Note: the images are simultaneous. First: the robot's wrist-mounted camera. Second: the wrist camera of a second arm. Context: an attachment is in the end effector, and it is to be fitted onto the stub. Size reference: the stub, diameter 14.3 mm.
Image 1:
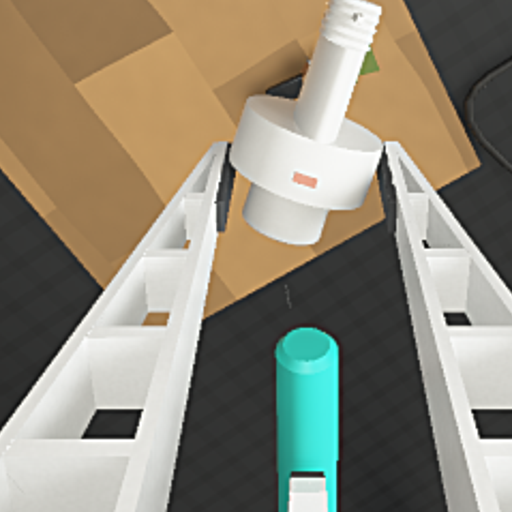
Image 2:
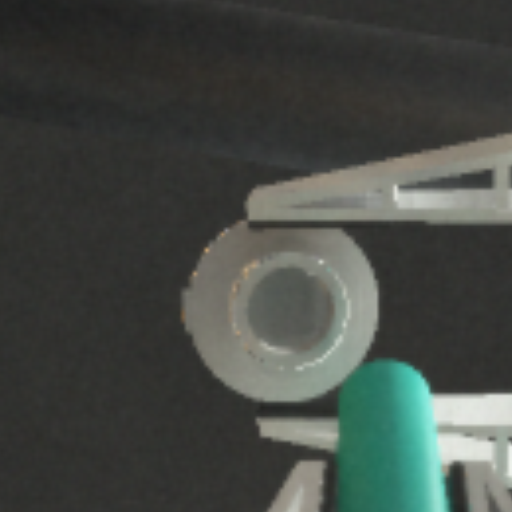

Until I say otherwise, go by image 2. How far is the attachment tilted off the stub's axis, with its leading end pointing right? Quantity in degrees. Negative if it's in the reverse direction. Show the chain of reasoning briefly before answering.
Leading end at (290, 310)
50 mm back along its center line: (269, 297)
If it were straight, that would be at (301, 219)
The difference has a component of 30.1 px left
At about 4.75 px/mm, that's 30.1 / 4.75 = 6.3 mm
Its rear end leans asin(6.3 / 50) = 7° that way, so its leading end points right
So: 7

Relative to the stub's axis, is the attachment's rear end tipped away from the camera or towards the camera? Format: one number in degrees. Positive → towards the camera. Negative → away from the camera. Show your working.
Leading end at (290, 310)
50 mm back along its center line: (269, 297)
If it were straight, that would be at (301, 219)
The difference has a component of 72.8 px away from the camera
At about 4.48 px/mm, that's 72.8 / 4.48 = 16.2 mm
Its rear end leans asin(16.2 / 50) = 19° that way, so its leading end points towards the camera
So: -19

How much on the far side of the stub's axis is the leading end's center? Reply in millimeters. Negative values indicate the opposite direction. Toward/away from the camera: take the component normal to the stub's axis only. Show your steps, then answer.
Image 2: leading end at (290, 310), stub at (384, 397)
Image 1: leading end at (280, 224), stub at (306, 344)
Let g be the gap along the axis, d the offset away from image 2's camera, and s the offset to the right in image 2
s ≈ -15.4 mm
In image 2 it looks 15.7 mm out along the axis: 0.44 g - 0.89 d - 0.08 s = 15.7
In image 1 it looks 26.2 mm out along the axis: 0.76 g + 0.03 d - 0.64 s = 26.2
Solving: g = 21.7 mm, d = -5.5 mm
So: -5.5
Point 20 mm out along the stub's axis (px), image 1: (306, 267)
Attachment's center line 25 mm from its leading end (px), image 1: (312, 128)
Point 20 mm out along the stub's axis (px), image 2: (380, 344)
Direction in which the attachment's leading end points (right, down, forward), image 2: [0.17, -0.07, -0.98]
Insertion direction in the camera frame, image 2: [0.04, 0.26, -0.97]
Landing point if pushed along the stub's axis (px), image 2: (284, 363)
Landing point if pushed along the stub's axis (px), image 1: (281, 300)
